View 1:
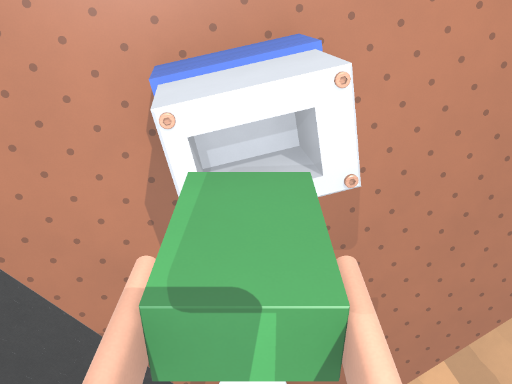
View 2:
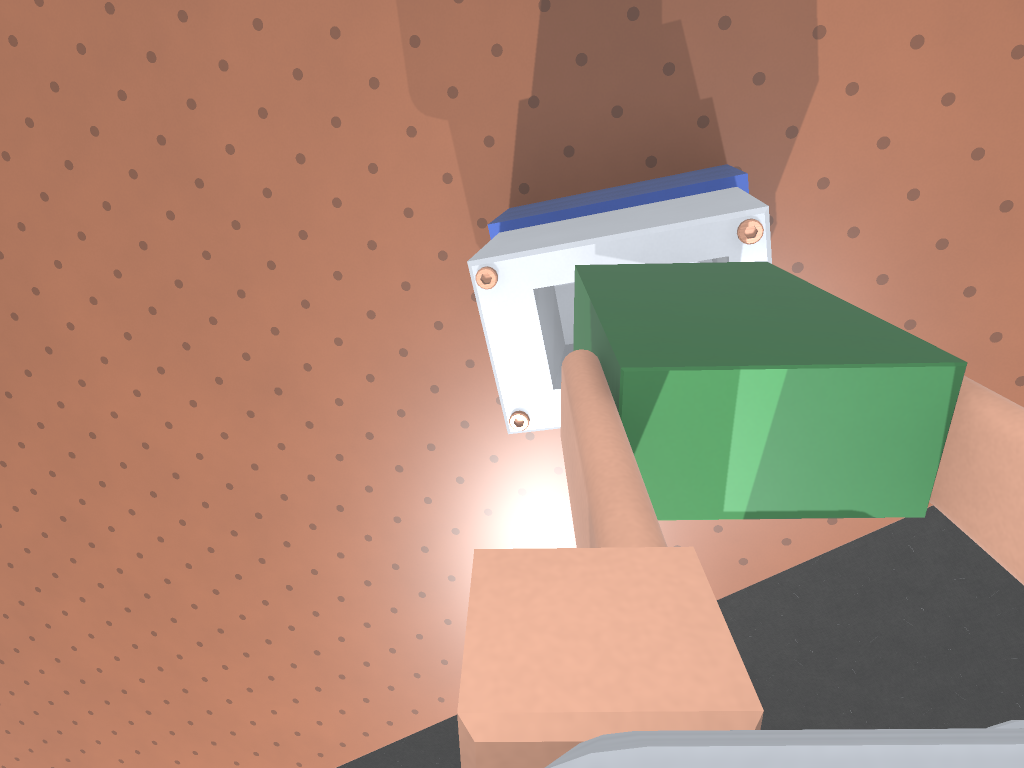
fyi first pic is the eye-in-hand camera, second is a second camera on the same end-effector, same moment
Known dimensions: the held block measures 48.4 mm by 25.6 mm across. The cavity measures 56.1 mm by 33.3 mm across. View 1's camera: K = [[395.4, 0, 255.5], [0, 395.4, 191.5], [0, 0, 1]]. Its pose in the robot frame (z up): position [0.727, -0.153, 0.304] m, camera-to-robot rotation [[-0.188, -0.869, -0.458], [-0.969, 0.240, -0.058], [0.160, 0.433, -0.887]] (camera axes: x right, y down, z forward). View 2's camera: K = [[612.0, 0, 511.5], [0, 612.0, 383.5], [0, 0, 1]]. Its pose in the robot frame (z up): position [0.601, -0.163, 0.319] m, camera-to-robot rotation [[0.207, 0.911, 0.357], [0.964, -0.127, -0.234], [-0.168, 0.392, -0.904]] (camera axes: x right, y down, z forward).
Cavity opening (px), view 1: [258, 157]
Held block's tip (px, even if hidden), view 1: [249, 200]
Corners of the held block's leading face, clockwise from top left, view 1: [189, 172], [309, 172], [305, 225], [193, 225]
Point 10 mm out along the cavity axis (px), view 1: [262, 166]
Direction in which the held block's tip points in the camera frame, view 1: [0.00, -0.46, 0.89]
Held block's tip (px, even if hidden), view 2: [666, 312]
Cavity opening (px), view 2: [635, 327]
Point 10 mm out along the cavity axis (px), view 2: [635, 338]
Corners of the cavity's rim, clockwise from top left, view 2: [533, 289], [728, 256], [737, 366], [553, 389]
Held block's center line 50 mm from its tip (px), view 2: [727, 383]
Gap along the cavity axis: 19 mm
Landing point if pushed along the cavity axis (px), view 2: [662, 292]
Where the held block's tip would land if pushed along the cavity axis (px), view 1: [243, 180]

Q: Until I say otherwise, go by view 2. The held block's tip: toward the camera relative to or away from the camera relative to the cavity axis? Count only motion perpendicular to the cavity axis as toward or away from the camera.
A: Toward

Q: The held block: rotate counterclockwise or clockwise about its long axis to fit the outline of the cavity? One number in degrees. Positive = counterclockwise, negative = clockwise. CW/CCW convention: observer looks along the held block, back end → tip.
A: 11

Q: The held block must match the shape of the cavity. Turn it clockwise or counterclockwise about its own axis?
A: Counterclockwise

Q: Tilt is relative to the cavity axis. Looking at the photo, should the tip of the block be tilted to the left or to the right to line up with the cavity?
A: To the right.

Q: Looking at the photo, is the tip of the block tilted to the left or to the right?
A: To the left.

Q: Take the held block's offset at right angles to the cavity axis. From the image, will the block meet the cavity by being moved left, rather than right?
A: Yes

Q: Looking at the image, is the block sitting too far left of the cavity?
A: No

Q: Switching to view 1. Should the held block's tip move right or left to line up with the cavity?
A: Right

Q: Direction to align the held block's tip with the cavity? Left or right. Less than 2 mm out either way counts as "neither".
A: Right
